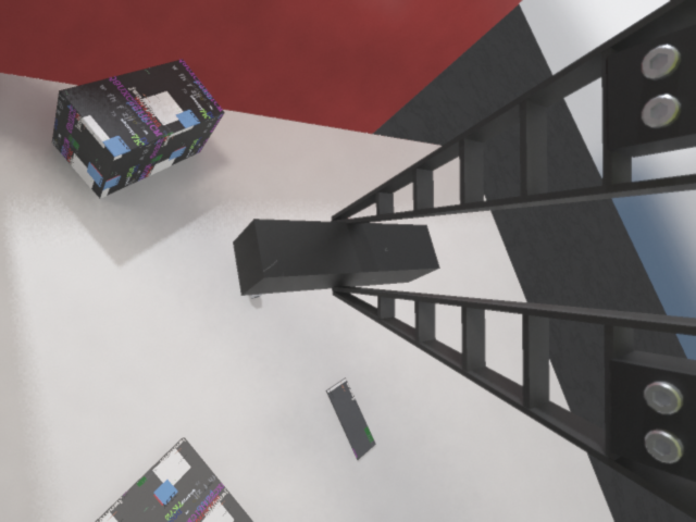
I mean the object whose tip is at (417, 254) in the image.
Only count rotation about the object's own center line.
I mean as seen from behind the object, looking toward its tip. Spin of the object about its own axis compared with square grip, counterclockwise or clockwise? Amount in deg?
counterclockwise, 21°

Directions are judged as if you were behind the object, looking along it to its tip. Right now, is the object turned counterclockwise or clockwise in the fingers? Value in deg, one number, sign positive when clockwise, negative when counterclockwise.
-21

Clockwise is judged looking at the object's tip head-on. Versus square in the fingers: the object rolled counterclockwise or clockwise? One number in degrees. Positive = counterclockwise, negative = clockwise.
-21
